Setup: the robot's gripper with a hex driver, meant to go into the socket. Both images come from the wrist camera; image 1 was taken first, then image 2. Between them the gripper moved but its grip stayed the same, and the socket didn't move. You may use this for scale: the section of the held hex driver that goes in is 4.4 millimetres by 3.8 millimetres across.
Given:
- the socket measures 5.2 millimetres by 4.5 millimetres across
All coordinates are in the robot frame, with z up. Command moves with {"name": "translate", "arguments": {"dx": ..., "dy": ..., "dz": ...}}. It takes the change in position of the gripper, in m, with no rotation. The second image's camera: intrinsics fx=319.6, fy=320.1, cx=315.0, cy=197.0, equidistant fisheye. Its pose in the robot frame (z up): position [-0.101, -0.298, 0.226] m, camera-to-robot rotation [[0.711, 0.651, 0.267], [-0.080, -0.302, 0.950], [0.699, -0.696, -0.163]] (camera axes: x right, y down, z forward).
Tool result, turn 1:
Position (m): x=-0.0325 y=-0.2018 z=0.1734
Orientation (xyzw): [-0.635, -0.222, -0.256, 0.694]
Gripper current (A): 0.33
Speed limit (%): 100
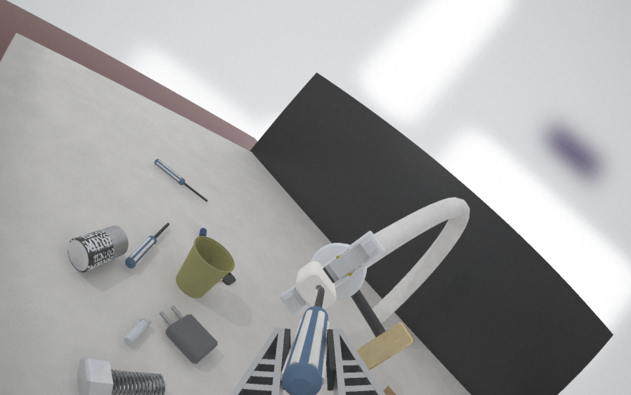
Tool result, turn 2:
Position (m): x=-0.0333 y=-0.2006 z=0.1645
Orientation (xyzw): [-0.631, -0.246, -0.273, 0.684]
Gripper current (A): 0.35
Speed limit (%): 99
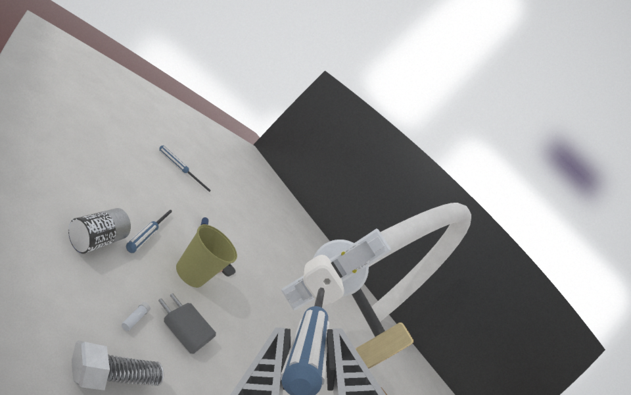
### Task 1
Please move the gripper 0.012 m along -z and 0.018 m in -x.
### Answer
{"name": "translate", "arguments": {"dx": -0.0180, "dy": 0.0000, "dz": -0.0120}}

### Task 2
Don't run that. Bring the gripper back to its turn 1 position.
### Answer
{"name": "translate", "arguments": {"dx": 0.0008, "dy": -0.0012, "dz": 0.0089}}

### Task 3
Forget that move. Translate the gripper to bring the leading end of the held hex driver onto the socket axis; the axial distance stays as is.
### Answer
{"name": "translate", "arguments": {"dx": 0.0015, "dy": 0.0001, "dz": 0.0043}}
